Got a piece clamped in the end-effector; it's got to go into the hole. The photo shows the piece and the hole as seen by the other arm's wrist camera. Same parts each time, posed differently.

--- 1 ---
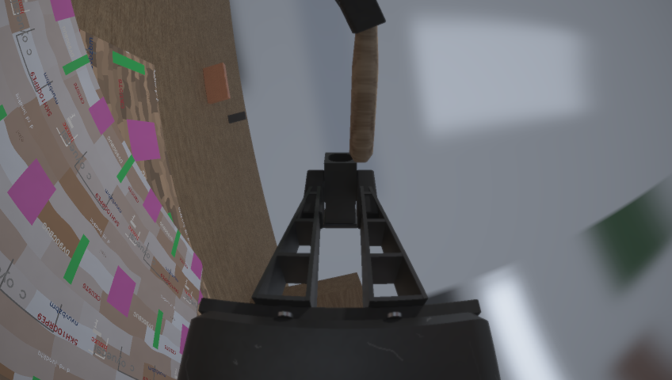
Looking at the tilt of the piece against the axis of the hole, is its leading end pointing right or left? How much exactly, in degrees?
Left, 1°

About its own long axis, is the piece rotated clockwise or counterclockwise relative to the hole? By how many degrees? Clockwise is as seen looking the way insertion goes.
0°

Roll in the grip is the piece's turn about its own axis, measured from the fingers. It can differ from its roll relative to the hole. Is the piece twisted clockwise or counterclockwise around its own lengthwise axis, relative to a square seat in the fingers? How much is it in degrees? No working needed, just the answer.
0°

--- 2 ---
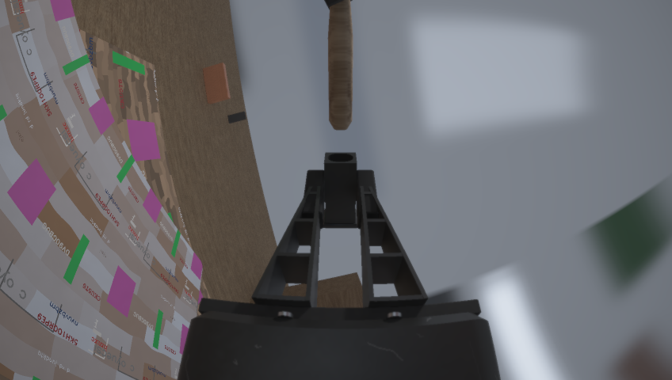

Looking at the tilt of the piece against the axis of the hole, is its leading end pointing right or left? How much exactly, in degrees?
0°

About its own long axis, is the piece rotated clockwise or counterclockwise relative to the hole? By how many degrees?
0°
